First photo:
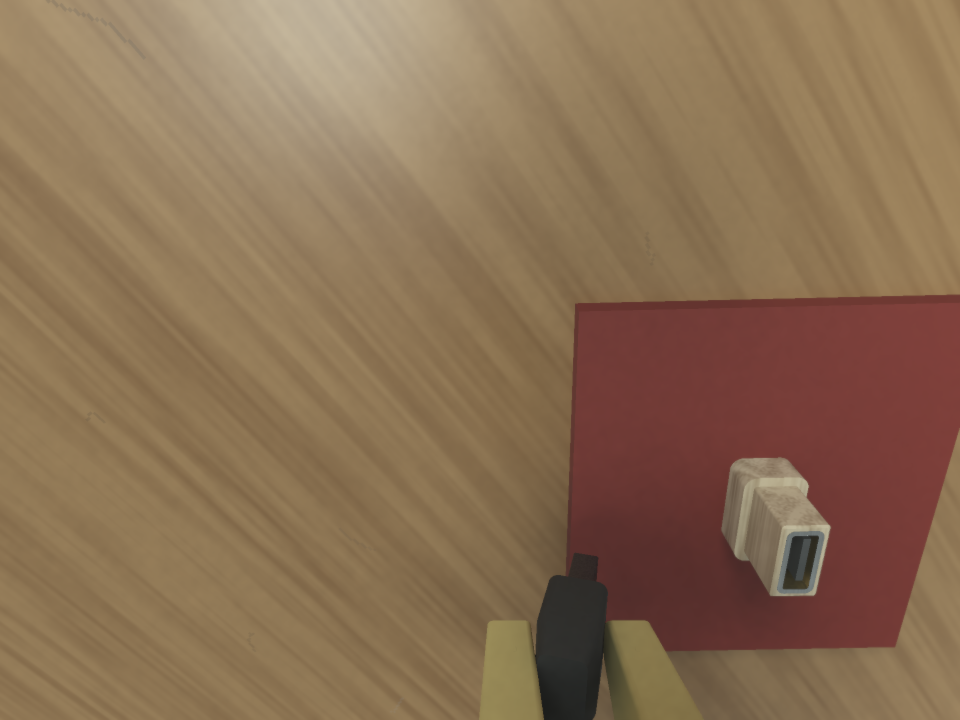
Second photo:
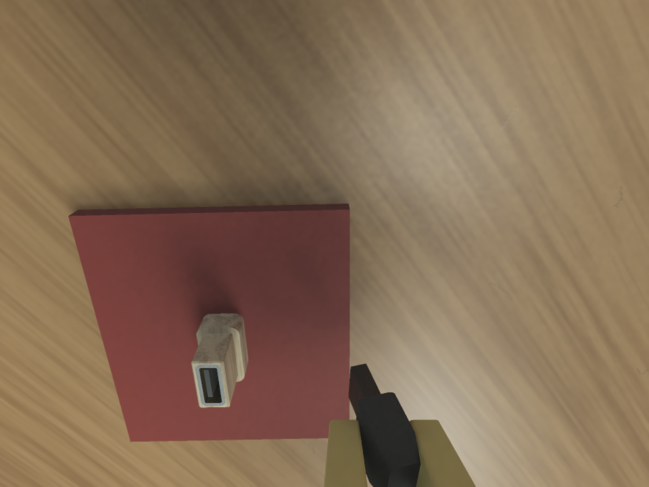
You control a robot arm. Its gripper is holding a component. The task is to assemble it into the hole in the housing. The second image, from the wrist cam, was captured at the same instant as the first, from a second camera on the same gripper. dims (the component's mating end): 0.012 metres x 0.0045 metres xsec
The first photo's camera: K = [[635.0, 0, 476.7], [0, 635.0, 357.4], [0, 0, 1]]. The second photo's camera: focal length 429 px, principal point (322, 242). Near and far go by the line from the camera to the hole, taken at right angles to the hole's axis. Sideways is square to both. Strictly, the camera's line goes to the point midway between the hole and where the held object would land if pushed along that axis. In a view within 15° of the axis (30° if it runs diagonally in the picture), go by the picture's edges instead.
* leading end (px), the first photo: (584, 582)
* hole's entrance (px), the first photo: (800, 562)
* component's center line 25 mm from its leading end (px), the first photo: (564, 676)
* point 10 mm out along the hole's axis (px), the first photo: (827, 602)
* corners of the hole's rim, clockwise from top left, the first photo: (792, 535), (819, 535), (807, 589), (781, 589)
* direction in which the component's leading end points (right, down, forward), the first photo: [0.27, -0.23, 0.93]
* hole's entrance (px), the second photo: (210, 385)
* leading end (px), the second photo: (356, 379)
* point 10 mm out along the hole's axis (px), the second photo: (201, 413)
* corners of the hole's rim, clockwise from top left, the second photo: (198, 368), (216, 367), (222, 402), (204, 403)
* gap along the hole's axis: 1.5 mm
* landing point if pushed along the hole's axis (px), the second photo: (356, 376)
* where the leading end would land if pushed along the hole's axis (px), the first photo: (583, 577)

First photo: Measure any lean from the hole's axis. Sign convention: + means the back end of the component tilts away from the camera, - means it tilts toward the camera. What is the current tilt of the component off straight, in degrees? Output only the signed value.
-14.3

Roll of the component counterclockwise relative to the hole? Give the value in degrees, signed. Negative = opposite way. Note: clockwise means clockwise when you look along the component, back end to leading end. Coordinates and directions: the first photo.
-1.4

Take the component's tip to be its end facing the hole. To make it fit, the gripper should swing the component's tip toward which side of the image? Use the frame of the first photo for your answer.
Left

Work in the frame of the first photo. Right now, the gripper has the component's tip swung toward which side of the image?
Right

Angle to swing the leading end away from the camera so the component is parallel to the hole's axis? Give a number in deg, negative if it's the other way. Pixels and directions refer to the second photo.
5.9
